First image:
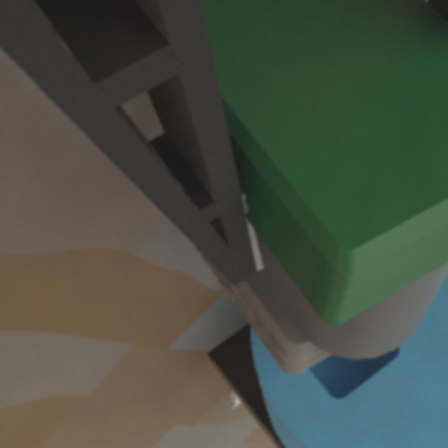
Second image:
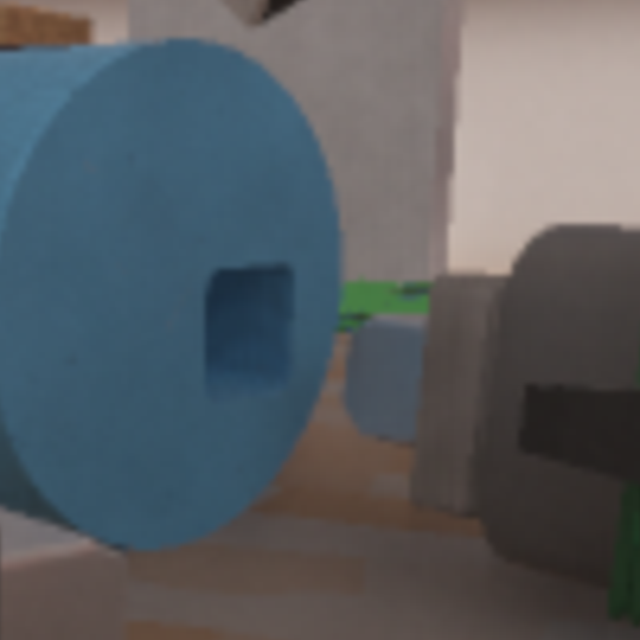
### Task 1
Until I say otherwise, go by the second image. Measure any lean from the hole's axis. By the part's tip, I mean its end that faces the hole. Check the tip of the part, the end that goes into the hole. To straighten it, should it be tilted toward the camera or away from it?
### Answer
Toward the camera

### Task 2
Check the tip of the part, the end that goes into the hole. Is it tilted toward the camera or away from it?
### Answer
Away from it

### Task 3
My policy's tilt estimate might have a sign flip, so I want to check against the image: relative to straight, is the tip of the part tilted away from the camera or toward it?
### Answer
The tip is tilted away from the camera.

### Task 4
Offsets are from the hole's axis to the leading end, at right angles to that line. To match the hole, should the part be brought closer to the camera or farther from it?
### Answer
Closer

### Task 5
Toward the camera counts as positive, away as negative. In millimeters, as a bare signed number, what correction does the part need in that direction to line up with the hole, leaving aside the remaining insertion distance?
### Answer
10.7

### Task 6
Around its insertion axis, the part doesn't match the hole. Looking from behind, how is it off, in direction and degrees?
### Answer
Clockwise by 3.8°

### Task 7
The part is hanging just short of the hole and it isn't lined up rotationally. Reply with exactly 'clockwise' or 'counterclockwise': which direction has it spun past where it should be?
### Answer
clockwise

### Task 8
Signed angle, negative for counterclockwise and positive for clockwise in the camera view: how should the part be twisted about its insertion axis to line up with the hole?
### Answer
-3.8°

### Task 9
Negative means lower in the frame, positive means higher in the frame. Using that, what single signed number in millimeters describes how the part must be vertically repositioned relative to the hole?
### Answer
+3.7 mm

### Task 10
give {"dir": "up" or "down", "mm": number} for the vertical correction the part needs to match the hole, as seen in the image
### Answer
{"dir": "up", "mm": 3.7}
